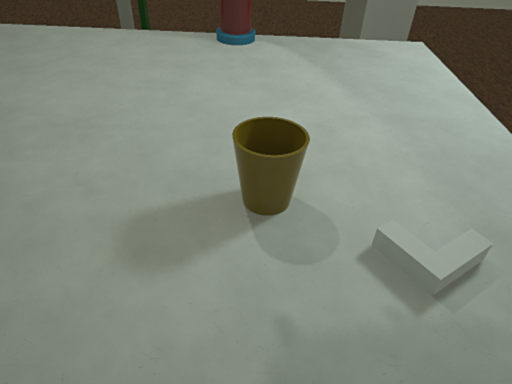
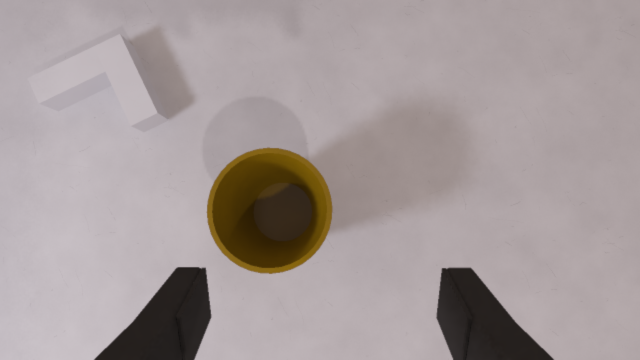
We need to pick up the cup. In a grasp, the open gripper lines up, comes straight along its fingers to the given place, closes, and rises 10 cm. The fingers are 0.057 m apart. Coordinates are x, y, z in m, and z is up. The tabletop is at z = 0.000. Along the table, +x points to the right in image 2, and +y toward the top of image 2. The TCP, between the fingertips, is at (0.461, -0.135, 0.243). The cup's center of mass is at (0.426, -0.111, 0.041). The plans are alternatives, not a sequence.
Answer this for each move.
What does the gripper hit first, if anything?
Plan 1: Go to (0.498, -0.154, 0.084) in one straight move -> Nothing
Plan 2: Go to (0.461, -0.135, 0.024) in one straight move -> The cup
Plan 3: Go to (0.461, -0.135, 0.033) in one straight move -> The cup
